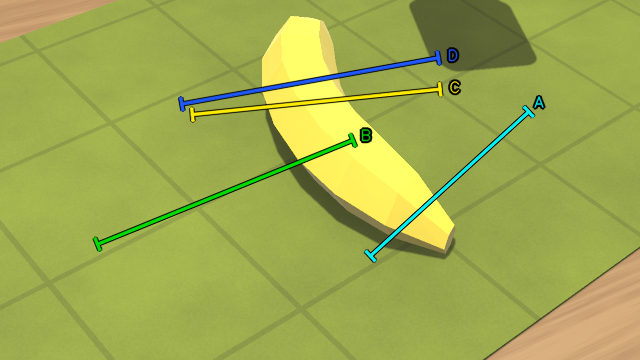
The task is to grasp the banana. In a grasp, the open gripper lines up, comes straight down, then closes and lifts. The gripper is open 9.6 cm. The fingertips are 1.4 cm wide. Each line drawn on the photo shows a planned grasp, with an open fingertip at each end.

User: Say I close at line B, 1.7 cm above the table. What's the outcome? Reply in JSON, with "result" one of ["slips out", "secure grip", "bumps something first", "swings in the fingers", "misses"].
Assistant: {"result": "bumps something first"}
